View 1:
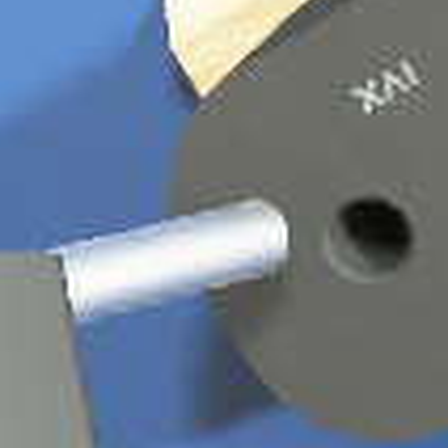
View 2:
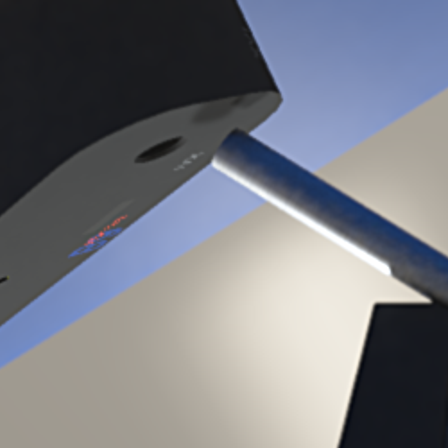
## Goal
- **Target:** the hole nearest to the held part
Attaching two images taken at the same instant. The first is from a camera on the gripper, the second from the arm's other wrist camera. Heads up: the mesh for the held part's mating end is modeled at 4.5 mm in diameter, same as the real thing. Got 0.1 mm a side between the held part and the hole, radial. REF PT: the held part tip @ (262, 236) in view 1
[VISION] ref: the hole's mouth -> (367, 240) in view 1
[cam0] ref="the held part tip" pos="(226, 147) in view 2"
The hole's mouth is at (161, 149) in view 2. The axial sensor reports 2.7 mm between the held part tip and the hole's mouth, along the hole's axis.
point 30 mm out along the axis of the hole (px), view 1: (225, 437)
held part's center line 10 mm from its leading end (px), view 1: (134, 269)
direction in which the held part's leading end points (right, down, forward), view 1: [0.83, -0.25, 0.49]
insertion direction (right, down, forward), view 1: [0.42, -0.43, 0.80]
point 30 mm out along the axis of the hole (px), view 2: (285, 430)
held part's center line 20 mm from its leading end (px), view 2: (393, 250)
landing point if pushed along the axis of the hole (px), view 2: (215, 123)
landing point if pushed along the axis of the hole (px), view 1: (274, 221)
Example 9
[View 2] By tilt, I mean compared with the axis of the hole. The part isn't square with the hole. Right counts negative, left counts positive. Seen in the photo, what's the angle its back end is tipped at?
-31°
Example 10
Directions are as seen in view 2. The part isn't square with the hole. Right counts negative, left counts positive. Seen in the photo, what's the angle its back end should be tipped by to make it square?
31°
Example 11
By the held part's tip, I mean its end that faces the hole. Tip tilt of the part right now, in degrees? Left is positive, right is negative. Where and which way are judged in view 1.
-32°
